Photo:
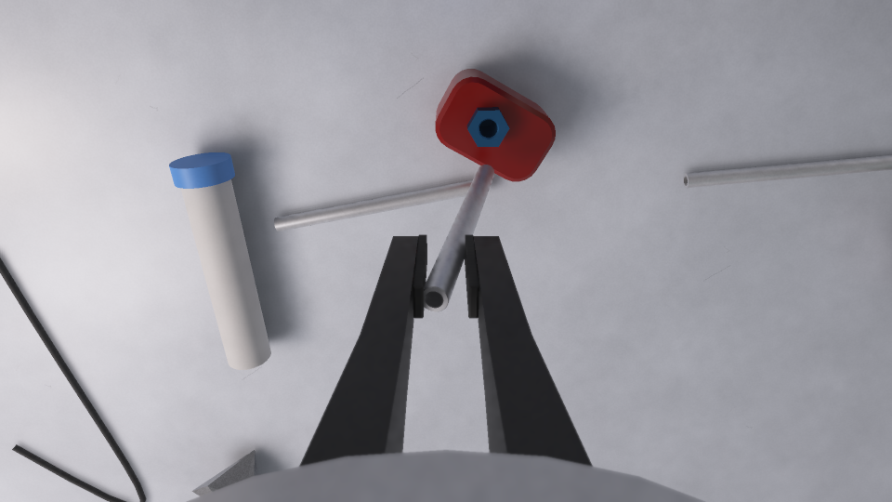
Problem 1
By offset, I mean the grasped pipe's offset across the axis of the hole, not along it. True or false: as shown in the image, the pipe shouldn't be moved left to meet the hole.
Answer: True
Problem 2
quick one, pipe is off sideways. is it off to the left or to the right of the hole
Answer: to the left
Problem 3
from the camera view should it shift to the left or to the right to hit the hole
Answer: to the right
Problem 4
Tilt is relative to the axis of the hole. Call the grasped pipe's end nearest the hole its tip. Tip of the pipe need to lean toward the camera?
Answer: Yes
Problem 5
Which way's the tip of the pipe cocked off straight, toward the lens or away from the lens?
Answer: Away
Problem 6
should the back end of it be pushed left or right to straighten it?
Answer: right
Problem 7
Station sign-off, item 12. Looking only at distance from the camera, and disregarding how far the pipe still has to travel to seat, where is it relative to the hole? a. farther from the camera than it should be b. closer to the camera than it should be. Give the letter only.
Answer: a
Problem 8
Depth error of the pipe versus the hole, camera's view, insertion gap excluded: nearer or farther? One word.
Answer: farther
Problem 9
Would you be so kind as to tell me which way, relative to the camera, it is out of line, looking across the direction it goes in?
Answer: Away from the camera
